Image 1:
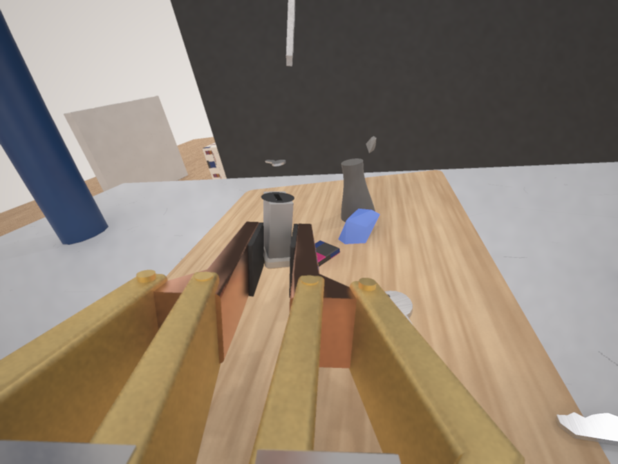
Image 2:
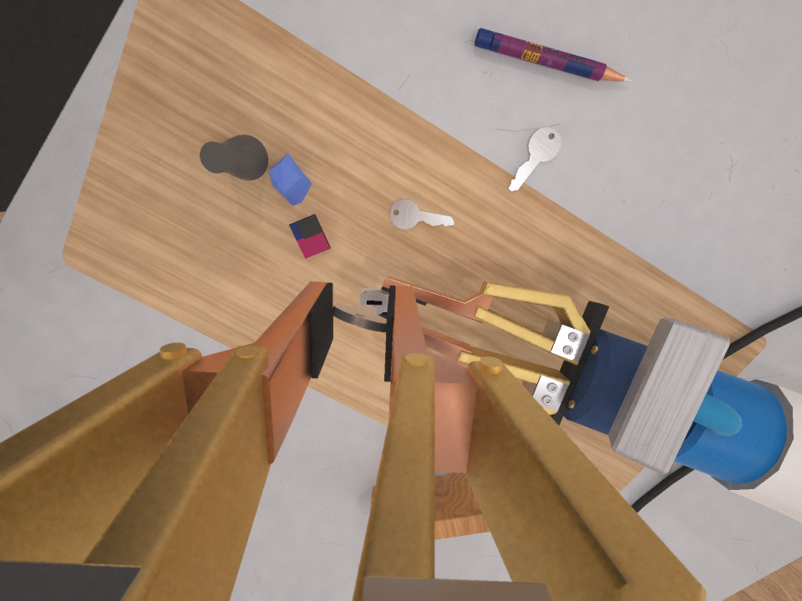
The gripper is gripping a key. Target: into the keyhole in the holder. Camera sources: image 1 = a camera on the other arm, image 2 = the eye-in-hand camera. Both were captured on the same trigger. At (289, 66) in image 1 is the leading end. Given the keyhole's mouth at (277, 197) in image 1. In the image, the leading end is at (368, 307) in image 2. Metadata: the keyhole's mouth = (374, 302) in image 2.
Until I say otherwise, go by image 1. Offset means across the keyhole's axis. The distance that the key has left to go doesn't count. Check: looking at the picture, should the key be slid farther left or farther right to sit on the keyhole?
Farther left
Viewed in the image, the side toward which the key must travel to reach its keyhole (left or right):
Left
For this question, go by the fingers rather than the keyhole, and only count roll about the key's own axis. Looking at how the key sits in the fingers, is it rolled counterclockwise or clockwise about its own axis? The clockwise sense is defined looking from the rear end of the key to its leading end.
Clockwise
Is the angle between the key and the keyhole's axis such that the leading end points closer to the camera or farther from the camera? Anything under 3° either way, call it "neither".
neither
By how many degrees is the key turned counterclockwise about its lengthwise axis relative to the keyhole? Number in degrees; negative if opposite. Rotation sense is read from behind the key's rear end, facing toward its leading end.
-15.8
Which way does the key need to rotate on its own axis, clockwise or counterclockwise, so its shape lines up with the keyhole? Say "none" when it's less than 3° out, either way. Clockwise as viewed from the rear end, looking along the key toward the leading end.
Counterclockwise
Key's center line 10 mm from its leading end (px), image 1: (290, 34)
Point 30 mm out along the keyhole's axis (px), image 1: (280, 125)
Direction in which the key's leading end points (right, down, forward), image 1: [-0.07, 0.91, 0.41]
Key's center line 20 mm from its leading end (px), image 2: (364, 312)
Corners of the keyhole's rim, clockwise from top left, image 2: (366, 300), (382, 301), (382, 305), (366, 304)
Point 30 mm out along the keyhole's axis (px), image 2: (371, 308)
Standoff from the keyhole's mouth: 51.4 mm
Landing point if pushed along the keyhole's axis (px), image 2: (374, 298)
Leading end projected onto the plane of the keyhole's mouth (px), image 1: (283, 197)
